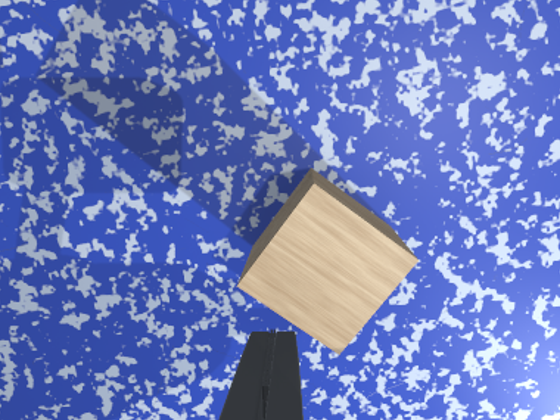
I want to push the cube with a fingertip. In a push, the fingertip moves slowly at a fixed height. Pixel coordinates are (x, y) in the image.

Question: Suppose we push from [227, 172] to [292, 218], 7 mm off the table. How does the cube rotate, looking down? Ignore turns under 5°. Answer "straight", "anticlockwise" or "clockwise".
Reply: straight
